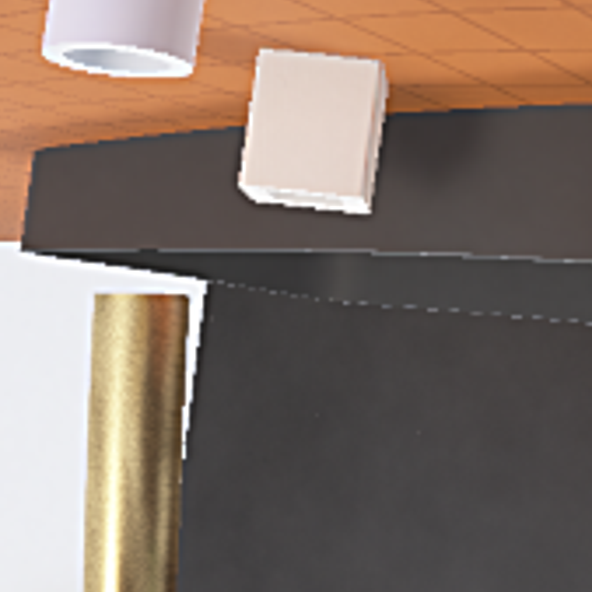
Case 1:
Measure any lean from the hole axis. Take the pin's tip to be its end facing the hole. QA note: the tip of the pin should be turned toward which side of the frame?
Right
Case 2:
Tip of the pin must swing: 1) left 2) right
2
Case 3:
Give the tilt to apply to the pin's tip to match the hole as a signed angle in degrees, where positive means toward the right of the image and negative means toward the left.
+4°
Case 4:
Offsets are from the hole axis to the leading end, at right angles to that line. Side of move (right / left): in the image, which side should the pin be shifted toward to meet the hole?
Left
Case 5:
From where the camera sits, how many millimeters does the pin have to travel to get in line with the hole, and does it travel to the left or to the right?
5.2 mm, to the left
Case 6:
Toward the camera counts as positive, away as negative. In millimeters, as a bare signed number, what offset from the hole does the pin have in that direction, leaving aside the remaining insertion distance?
-3.9
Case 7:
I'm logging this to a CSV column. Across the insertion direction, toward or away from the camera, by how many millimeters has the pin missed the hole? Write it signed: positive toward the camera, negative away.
-3.9
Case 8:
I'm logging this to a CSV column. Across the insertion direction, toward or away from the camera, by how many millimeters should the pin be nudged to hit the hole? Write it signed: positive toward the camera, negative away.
3.9
